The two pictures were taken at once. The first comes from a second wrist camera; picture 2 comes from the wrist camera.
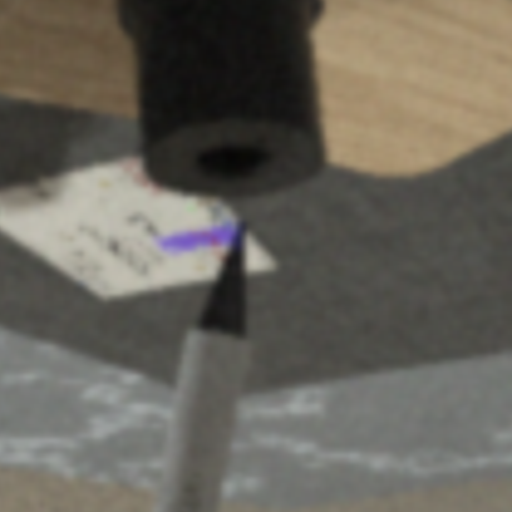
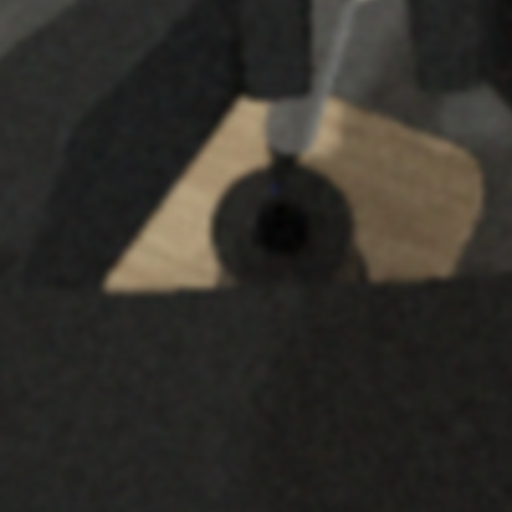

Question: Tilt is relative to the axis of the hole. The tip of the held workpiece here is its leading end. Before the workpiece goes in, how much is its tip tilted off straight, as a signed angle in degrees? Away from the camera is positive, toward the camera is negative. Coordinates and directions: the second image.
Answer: -4°
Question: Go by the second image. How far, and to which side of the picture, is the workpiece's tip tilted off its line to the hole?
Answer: 15° to the left
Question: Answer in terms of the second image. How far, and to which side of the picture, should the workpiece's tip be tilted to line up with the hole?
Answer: 15° to the right
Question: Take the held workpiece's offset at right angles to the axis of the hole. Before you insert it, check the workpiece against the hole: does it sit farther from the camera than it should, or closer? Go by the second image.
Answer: Farther
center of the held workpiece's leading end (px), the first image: [242, 221]
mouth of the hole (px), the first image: [233, 162]
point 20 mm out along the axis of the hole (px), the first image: [245, 304]
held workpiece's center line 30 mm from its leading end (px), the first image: [199, 444]
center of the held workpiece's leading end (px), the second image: [273, 193]
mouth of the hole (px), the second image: [281, 225]
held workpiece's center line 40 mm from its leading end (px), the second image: [317, 26]
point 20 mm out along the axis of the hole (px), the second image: [270, 166]
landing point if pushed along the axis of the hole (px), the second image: [277, 215]
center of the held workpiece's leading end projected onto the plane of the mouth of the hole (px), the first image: [238, 169]
